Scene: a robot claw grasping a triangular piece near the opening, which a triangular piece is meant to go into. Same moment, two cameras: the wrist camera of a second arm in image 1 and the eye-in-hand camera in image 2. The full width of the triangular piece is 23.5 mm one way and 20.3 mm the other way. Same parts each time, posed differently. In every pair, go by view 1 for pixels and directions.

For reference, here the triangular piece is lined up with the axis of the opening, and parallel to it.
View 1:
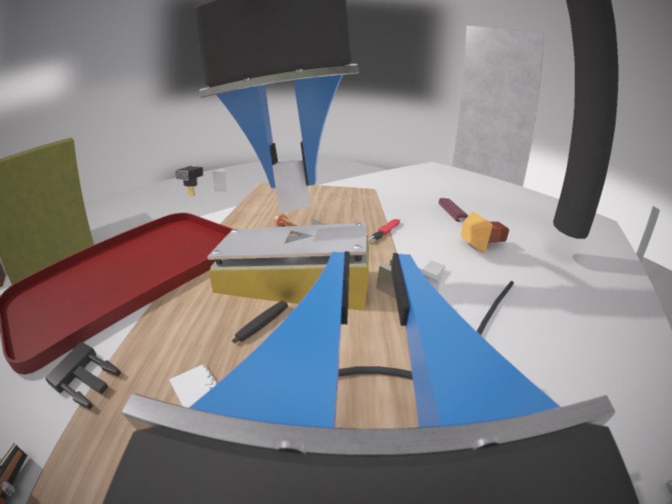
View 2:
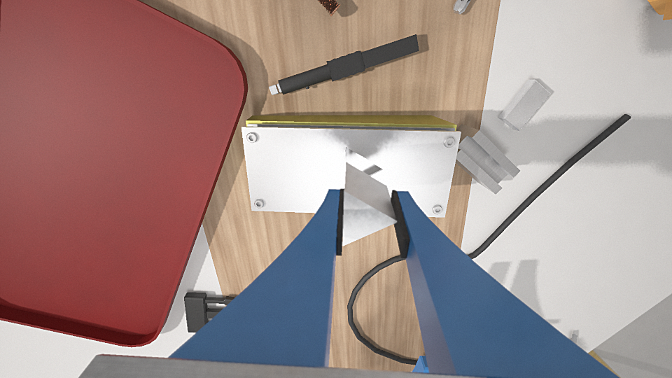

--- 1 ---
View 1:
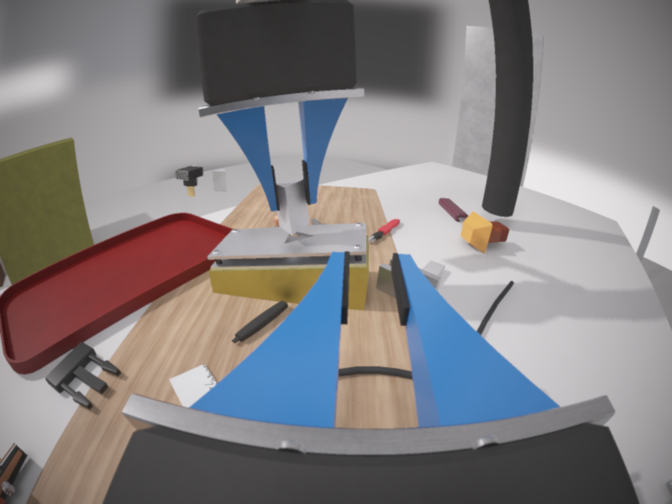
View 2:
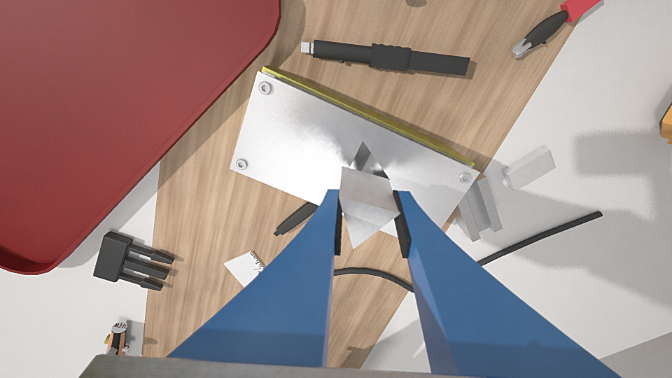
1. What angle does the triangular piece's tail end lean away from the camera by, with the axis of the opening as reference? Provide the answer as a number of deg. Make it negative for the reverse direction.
0
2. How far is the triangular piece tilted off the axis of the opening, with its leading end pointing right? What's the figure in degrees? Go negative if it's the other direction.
0
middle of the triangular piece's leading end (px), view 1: (293, 228)

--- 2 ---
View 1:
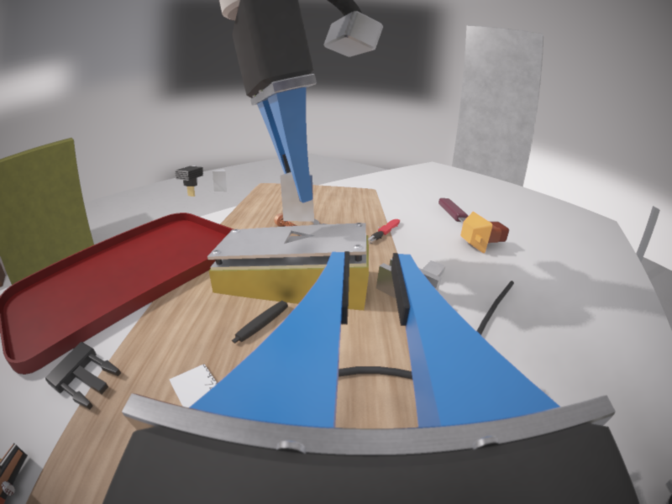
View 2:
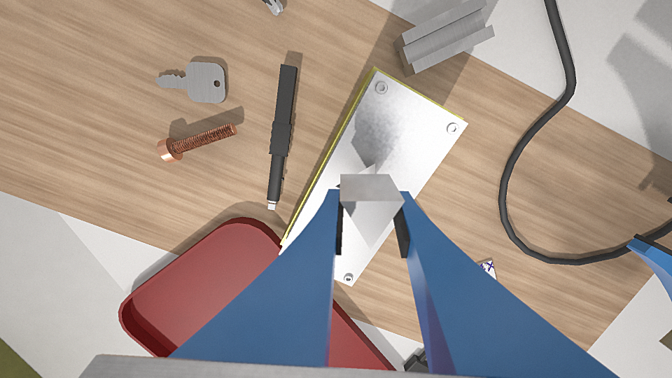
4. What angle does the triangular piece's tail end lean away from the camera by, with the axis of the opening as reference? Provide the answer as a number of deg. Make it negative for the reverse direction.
-1
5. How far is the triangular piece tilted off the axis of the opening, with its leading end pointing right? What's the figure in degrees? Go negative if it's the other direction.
-4
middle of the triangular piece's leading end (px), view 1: (300, 217)

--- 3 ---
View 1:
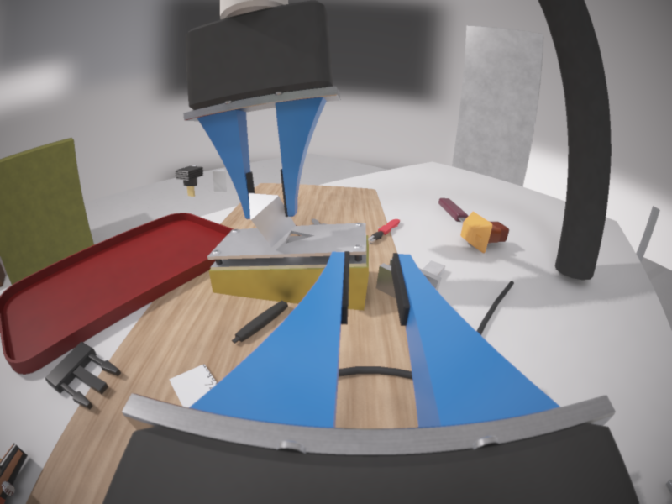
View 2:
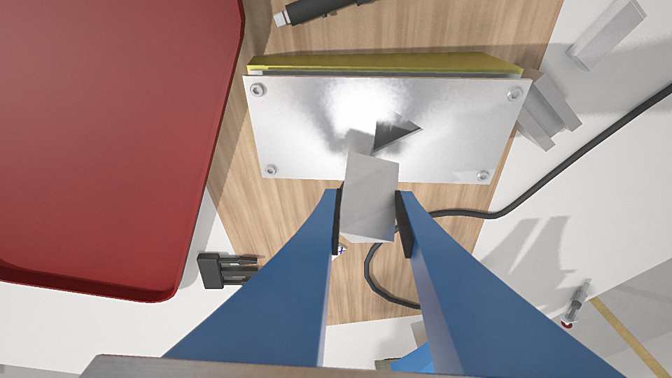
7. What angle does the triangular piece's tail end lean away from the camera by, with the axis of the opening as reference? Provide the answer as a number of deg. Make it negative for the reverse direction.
-31
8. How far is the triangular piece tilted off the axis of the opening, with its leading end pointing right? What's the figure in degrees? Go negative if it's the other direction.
15
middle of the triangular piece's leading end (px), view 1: (278, 231)

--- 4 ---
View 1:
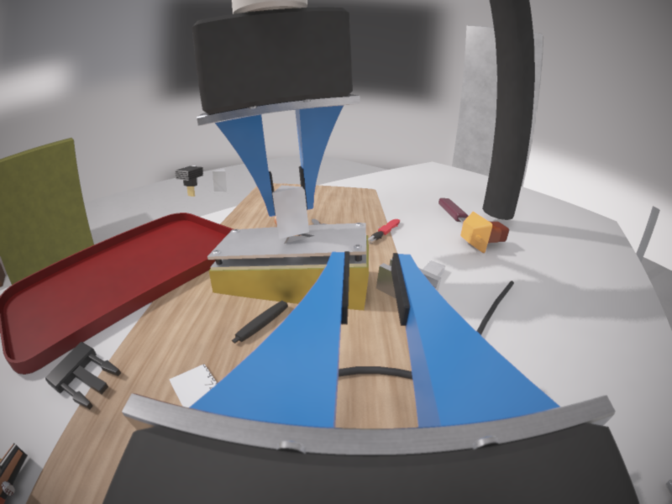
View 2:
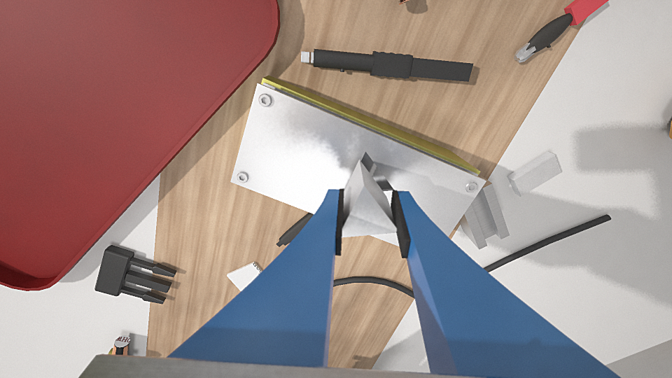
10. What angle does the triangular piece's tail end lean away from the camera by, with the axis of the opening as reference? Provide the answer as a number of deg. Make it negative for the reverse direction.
2
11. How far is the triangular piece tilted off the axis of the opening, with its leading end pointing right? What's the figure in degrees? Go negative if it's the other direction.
-1
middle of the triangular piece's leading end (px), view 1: (291, 232)
